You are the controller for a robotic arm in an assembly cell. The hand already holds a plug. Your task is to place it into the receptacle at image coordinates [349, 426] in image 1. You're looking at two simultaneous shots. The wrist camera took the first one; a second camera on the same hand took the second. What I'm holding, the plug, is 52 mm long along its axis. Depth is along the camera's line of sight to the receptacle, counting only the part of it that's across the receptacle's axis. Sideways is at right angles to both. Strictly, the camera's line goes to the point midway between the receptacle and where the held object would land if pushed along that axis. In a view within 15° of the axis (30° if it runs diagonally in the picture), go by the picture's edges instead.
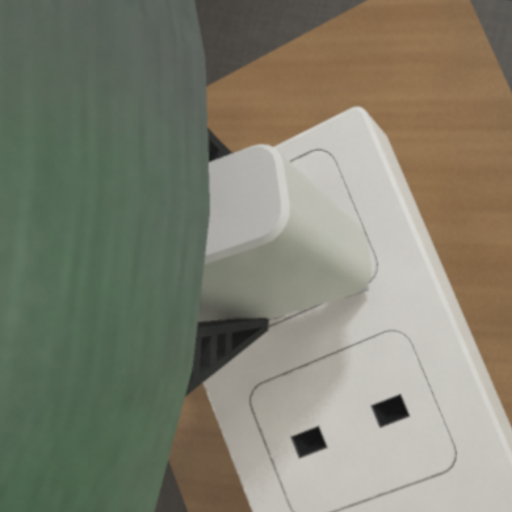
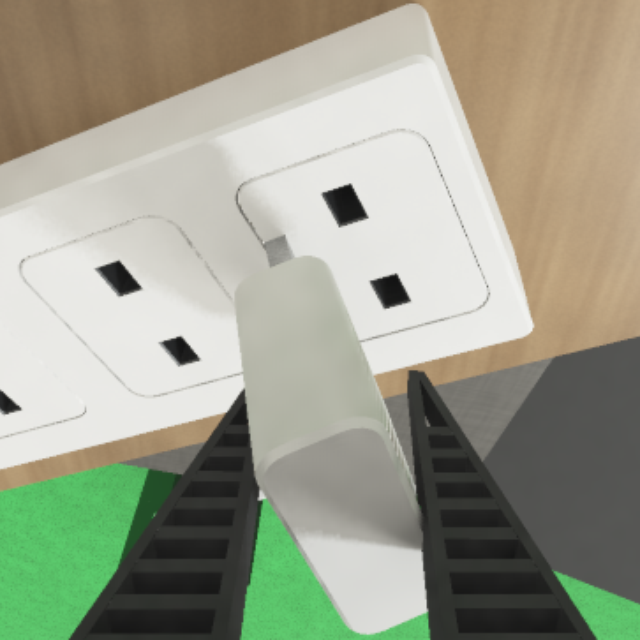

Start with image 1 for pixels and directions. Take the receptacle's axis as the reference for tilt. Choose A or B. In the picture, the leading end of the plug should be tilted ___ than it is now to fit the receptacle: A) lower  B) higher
B

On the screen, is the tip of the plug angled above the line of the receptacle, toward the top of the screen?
No

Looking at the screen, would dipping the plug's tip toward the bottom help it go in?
No

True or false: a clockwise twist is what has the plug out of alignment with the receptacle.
True

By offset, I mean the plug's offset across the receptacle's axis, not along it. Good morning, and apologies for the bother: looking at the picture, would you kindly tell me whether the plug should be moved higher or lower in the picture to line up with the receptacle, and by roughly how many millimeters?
Lower, by 30 mm

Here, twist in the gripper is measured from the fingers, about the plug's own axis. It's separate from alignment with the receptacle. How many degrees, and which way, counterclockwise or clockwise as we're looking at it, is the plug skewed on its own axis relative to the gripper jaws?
18 degrees counterclockwise

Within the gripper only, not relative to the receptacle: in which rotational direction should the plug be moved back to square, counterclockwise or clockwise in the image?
Clockwise

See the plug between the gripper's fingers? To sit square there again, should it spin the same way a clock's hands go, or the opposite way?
It should spin the same way as a clock's hands, by 18°.
